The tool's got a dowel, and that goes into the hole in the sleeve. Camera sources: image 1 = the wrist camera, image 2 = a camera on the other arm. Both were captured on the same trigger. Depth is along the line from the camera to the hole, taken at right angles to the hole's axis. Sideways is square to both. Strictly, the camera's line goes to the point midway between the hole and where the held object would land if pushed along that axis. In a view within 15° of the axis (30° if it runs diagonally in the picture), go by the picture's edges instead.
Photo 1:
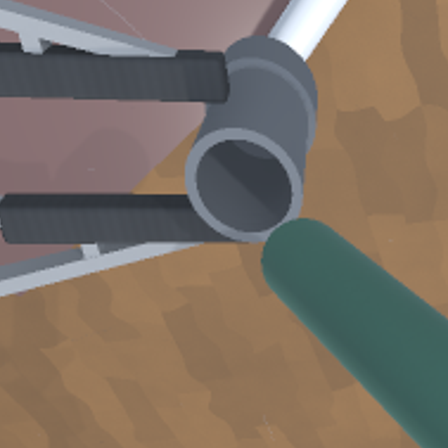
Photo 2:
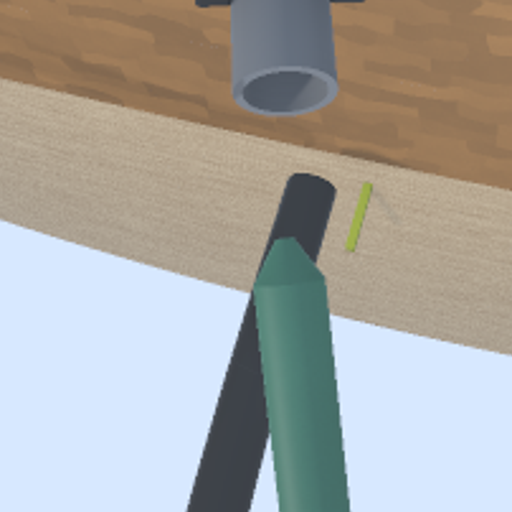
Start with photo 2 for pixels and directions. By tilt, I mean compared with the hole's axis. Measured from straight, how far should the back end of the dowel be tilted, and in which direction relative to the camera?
20°, toward the camera
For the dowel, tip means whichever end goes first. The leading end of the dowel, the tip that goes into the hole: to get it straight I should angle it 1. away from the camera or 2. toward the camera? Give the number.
1
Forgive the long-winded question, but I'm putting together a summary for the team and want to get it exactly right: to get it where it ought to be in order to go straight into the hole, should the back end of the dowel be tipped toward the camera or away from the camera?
Toward
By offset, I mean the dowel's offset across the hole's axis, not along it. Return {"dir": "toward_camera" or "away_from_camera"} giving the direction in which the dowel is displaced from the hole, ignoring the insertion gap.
{"dir": "away_from_camera"}
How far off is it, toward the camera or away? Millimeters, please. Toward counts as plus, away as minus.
-7.8 mm
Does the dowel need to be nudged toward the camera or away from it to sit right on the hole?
Toward it
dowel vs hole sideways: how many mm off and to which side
1.5 mm, left
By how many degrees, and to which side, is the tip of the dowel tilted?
3° to the left
